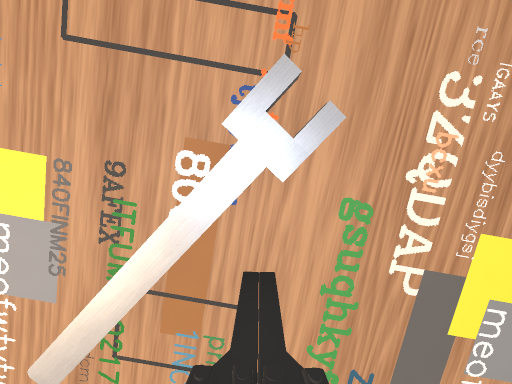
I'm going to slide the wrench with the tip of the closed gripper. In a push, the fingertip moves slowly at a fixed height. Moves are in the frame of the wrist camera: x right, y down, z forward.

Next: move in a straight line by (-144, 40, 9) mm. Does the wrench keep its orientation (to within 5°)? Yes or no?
No
